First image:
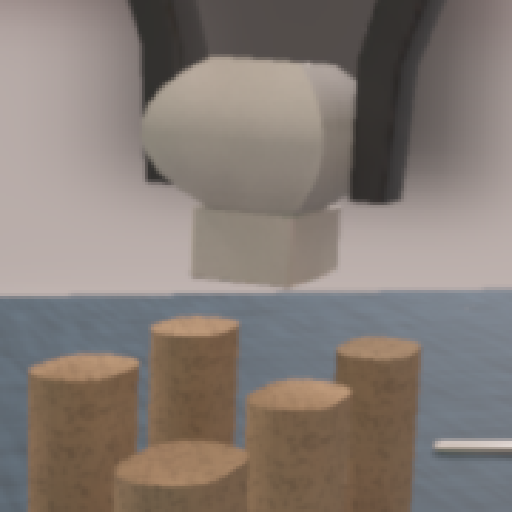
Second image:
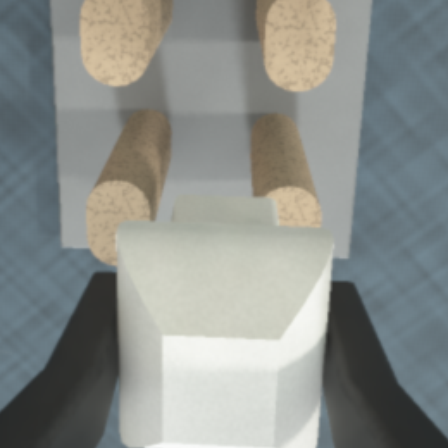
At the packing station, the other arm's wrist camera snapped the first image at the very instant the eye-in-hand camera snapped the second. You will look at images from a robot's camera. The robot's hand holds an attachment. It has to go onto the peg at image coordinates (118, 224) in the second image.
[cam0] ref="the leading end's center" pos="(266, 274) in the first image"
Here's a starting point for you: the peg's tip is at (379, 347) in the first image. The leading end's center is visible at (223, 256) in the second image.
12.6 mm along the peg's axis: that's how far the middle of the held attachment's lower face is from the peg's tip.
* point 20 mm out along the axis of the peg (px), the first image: (385, 251)
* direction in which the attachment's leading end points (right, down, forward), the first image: [-0.07, 0.98, 0.19]
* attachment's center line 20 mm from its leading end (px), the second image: (222, 308)
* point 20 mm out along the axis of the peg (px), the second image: (102, 266)
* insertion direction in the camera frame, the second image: [0.04, -0.28, 0.96]
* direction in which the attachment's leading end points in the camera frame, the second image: [0.04, -0.28, 0.96]
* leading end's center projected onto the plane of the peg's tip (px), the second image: (224, 230)
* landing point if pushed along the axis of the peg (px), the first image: (263, 333)
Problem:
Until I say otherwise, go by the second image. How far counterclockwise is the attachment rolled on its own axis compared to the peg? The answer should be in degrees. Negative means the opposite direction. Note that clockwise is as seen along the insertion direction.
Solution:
0
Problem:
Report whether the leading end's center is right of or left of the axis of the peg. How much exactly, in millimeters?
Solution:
25.3 mm right
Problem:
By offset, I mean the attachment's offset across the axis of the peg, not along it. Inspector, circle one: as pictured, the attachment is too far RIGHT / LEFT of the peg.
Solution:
Right
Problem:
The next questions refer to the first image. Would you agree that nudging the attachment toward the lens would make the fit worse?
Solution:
No
